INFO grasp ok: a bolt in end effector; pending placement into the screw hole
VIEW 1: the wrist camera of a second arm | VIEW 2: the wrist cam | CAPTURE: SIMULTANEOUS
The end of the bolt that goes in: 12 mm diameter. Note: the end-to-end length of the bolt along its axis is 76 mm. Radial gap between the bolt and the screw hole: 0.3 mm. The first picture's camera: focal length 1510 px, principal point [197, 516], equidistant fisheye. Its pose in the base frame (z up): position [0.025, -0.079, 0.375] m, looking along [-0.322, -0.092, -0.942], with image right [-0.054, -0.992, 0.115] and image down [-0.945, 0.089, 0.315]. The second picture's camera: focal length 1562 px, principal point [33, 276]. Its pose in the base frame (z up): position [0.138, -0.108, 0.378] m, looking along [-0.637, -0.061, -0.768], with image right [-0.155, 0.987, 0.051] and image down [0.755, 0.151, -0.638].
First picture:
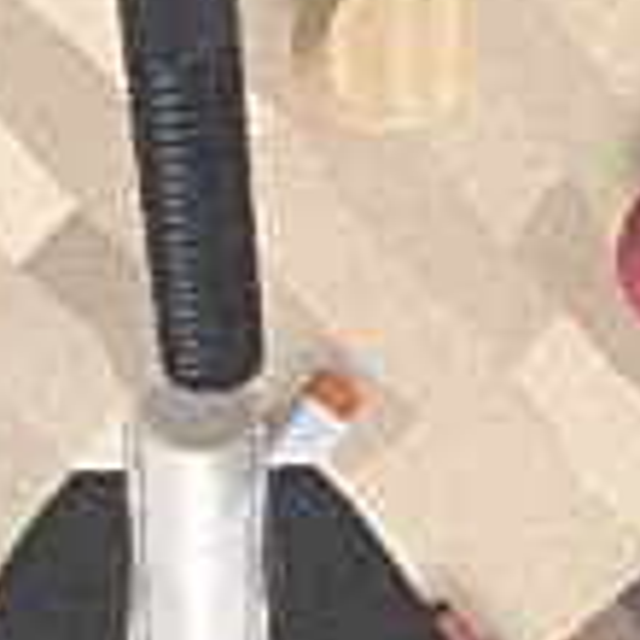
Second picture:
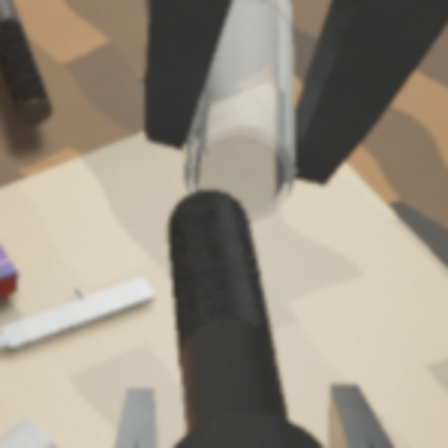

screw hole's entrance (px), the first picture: [194, 413]
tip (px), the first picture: [213, 363]
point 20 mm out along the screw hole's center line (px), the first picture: [191, 244]
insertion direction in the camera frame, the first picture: [0.02, 0.80, 0.60]
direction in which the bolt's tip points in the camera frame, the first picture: [0.08, 0.72, 0.68]
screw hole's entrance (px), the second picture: [239, 176]
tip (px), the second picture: [207, 225]
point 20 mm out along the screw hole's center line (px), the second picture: [236, 247]
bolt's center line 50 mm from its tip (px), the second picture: [234, 405]
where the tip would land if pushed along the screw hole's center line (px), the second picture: [208, 221]
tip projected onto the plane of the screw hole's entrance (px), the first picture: [213, 371]
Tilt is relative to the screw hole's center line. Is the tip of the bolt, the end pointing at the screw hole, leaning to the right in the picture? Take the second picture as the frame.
No
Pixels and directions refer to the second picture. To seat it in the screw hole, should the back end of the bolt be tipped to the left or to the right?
left
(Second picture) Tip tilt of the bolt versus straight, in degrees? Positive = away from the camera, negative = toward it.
+5°
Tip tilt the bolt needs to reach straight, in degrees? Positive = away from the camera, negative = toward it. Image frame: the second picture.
-5°
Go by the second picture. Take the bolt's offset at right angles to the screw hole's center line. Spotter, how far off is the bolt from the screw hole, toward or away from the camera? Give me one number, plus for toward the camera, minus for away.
-7.6 mm
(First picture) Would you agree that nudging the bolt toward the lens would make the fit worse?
No
